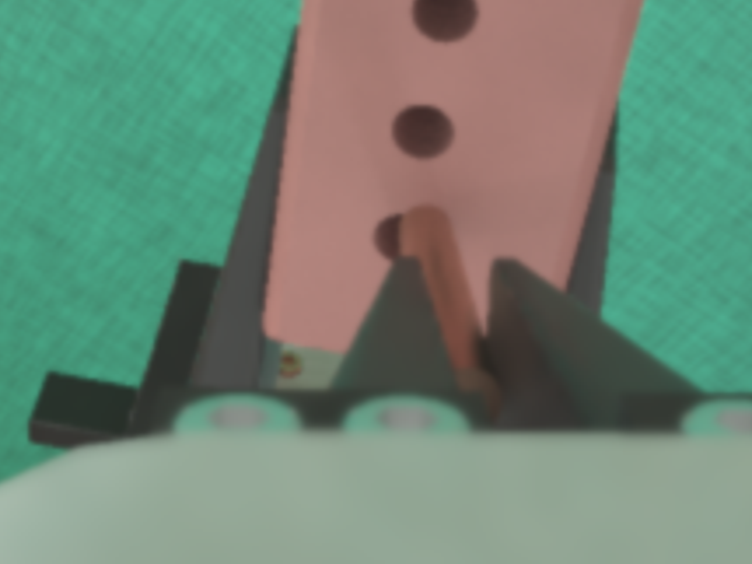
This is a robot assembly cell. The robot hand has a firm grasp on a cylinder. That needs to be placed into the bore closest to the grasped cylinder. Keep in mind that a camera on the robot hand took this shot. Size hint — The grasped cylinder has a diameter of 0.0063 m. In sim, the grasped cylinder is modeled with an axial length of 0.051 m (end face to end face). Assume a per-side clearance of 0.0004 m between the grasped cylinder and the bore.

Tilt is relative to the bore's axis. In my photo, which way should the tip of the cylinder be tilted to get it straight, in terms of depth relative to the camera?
Toward the camera
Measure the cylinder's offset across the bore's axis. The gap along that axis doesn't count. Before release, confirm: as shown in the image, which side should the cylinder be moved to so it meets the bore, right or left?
Left
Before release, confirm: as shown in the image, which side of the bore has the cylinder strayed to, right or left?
Right
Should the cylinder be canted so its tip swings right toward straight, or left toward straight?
Right
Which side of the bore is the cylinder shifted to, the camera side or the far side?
The camera side, 3 mm.
